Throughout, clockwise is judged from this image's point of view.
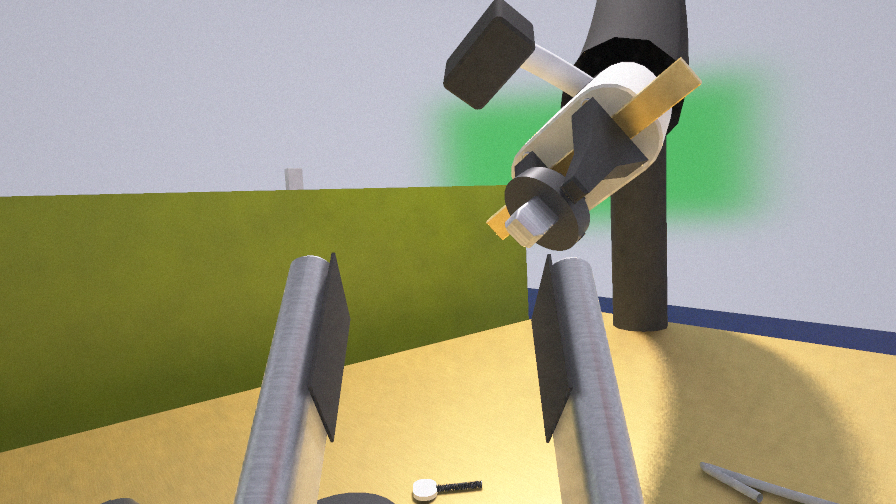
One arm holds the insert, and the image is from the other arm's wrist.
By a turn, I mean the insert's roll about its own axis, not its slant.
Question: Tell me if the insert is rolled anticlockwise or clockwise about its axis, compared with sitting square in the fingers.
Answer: anticlockwise

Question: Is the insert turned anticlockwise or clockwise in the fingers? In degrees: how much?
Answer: 6° anticlockwise
